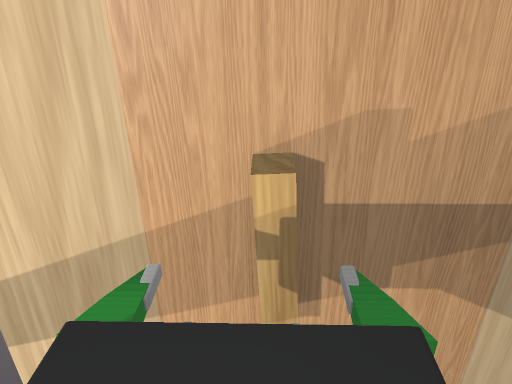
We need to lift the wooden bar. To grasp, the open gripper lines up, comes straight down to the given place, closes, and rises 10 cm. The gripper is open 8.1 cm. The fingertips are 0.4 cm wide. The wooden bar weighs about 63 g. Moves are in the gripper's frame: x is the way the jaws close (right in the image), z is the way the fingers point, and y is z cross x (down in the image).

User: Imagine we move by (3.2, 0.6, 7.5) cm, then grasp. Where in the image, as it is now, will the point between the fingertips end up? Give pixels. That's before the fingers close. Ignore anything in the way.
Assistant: (306, 203)

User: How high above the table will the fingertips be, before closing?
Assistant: 1.4 cm

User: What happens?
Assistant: It's held firmly, and lifts cleanly.

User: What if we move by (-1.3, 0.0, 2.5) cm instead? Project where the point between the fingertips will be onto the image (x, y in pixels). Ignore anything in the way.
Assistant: (226, 239)

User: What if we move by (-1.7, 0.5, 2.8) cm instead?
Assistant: (220, 242)
